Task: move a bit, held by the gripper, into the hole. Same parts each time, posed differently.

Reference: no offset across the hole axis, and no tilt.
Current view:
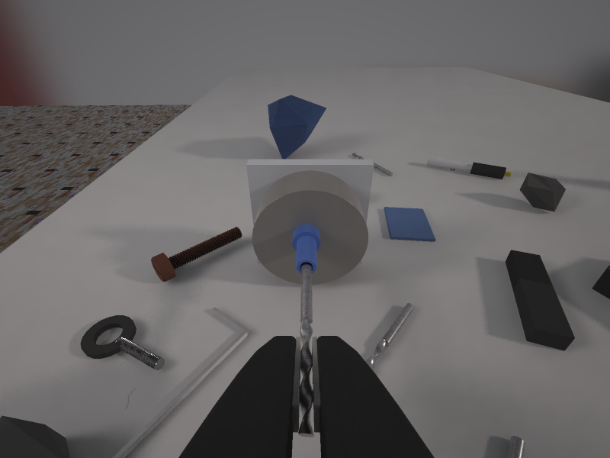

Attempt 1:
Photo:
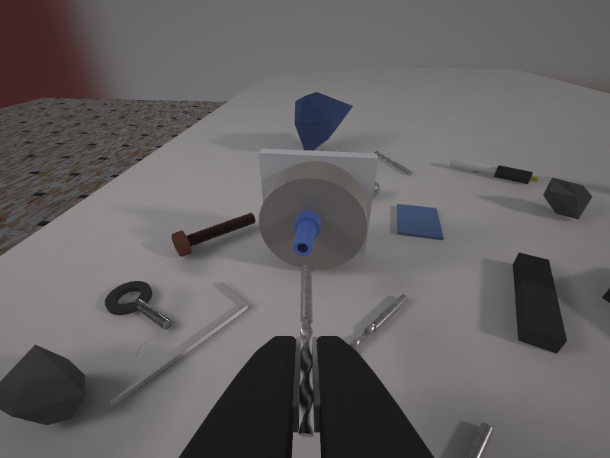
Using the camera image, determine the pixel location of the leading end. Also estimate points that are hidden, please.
[306, 267]
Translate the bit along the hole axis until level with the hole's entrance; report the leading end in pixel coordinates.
[309, 249]

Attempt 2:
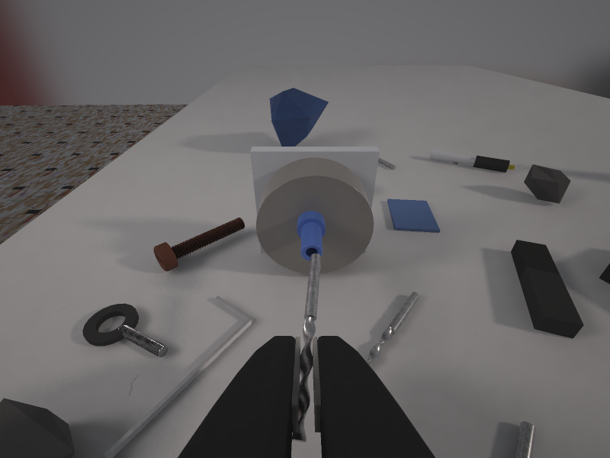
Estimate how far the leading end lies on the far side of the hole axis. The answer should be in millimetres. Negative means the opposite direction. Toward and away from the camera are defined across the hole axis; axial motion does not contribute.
-0.8
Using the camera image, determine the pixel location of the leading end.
[316, 256]
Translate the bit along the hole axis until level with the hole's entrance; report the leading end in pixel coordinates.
[315, 251]

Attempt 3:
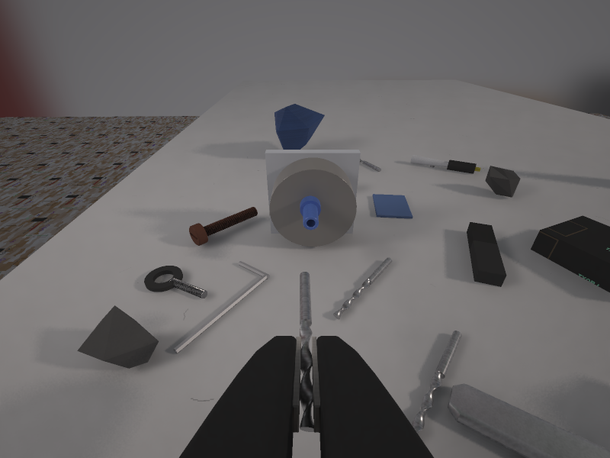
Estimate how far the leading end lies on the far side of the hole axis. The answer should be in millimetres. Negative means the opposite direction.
-5.7
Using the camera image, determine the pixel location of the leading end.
[304, 275]
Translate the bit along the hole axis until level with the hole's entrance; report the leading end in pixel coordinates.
[304, 215]

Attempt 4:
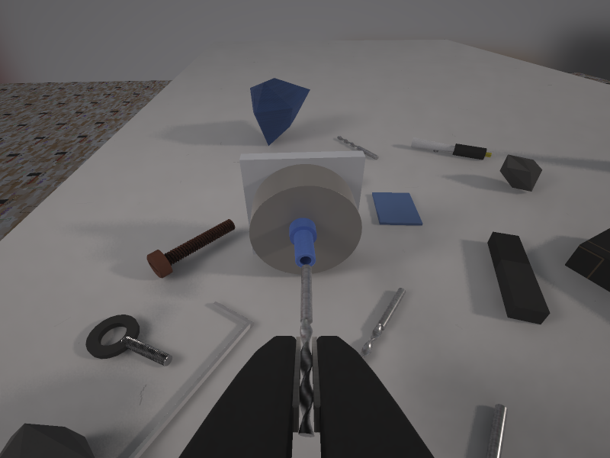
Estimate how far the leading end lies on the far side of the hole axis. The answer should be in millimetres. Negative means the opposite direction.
-1.6
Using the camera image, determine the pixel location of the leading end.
[306, 267]
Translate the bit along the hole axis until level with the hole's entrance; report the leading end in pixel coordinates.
[305, 258]

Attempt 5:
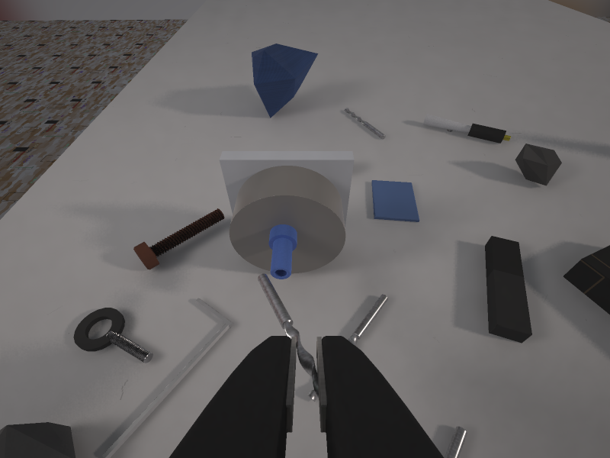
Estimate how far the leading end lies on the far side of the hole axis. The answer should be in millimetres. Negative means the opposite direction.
-2.1
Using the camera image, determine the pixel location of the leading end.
[262, 277]
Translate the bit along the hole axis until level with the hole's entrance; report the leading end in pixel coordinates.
[263, 269]

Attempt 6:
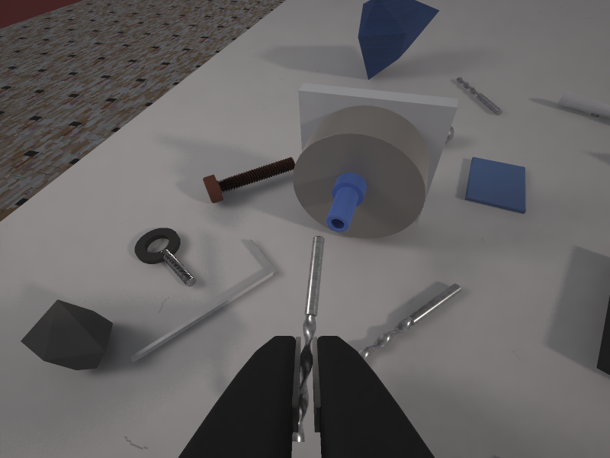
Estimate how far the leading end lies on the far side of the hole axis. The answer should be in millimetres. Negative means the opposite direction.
+2.5
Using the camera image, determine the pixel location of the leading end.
[318, 237]
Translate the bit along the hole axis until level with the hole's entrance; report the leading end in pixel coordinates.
[324, 224]

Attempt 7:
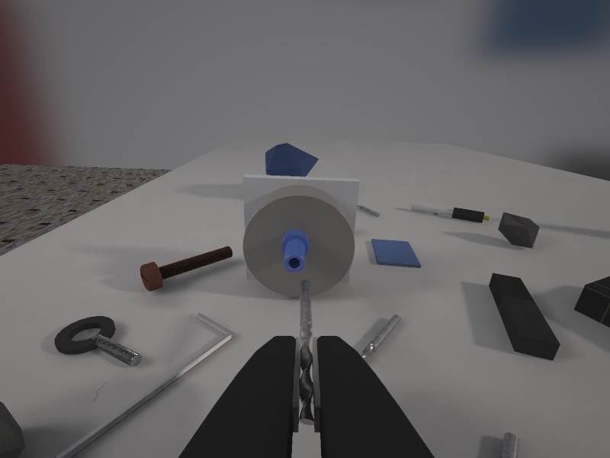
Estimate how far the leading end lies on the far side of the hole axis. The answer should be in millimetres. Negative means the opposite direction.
+7.6
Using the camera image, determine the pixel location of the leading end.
[305, 283]
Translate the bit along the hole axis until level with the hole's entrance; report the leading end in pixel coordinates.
[305, 279]
